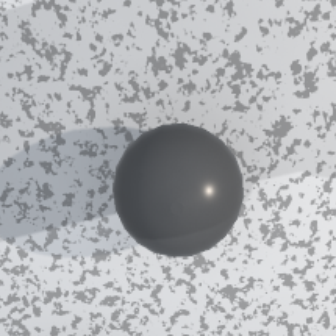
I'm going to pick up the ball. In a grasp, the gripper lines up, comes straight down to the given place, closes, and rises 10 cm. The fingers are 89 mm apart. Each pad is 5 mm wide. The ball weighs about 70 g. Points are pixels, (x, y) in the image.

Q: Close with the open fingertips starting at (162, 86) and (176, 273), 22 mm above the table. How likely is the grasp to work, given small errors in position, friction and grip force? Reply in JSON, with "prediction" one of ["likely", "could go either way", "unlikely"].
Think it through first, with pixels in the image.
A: Way in: clear.
The fingers overlap it by 38 mm from their tips.
Width at the pads: 59 mm
Once gripped, the pads press on it head-on.
Weight: about 70 g
Center of mass: (178, 191), 5 mm horizontally from the middle of where it's gripped
The pads can hold that.
Answer: {"prediction": "likely"}
